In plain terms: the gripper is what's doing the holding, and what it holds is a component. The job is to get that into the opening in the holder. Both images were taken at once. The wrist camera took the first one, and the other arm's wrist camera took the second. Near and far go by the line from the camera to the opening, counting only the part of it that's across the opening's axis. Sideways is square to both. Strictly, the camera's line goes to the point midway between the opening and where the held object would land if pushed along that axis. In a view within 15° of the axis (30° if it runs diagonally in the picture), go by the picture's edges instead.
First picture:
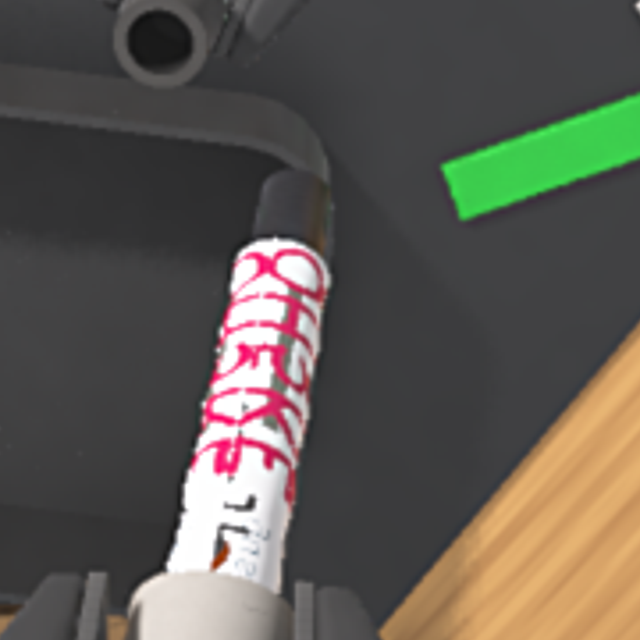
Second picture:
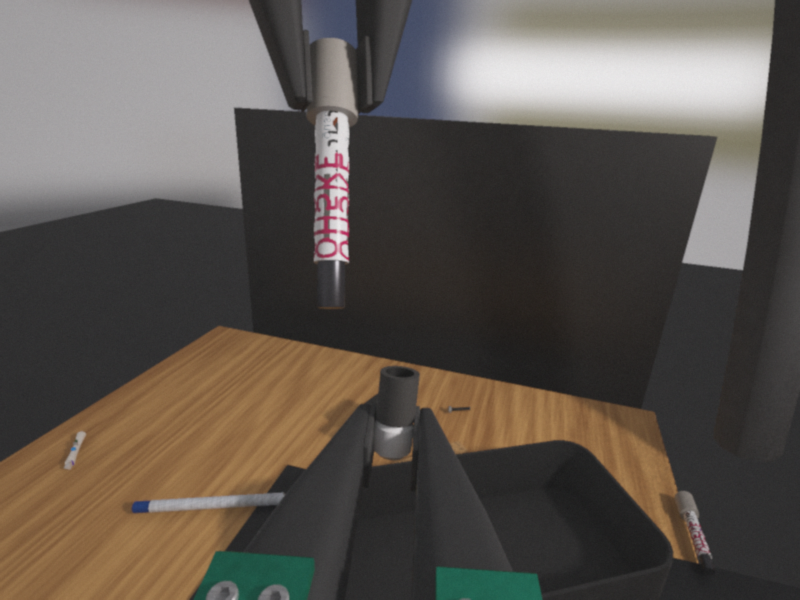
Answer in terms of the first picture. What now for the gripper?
Tilt the component's rear end 7° left and 16° closer to the camera, pivoting on its leading end. Move the component 20.7 mm left and 3.1 mm closer to the camera. Then guide it straight in.

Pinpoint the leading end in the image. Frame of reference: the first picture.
(297, 194)

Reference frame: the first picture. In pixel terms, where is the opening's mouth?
(160, 42)

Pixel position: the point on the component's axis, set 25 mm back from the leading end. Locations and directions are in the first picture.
(264, 365)

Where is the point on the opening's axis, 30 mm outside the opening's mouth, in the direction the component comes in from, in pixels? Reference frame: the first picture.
(98, 140)

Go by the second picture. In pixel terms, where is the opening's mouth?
(400, 372)

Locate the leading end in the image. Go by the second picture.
(331, 307)

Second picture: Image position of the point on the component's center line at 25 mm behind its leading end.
(331, 218)

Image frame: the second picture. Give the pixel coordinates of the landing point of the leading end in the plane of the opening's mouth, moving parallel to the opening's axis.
(327, 360)

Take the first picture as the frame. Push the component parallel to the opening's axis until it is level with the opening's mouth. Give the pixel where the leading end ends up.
(314, 141)
